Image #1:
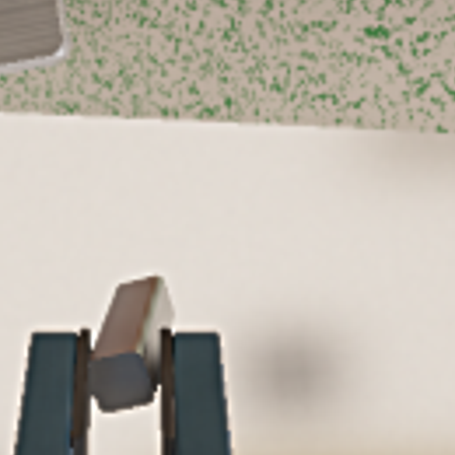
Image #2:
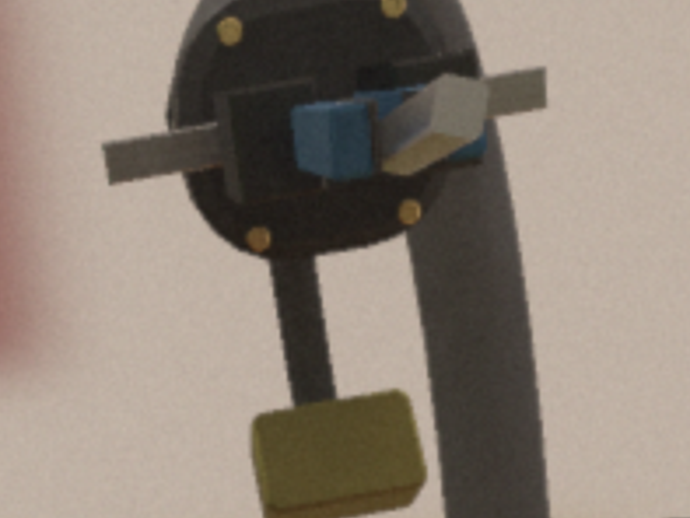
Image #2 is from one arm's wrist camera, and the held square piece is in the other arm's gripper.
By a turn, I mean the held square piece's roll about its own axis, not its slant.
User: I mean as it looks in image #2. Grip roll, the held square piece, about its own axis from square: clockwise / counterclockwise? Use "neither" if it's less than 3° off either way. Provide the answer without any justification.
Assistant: Clockwise
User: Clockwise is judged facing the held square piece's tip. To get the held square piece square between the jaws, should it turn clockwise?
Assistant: No
